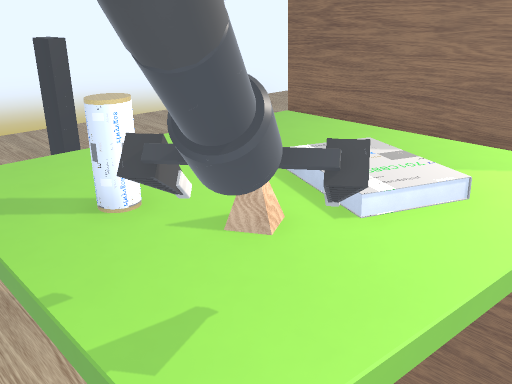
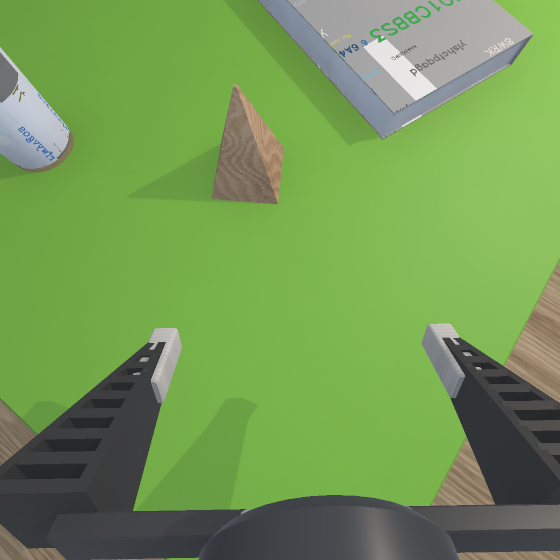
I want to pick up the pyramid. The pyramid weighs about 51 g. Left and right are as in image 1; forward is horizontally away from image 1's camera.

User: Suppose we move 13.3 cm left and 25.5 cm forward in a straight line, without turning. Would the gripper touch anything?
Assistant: Yes.
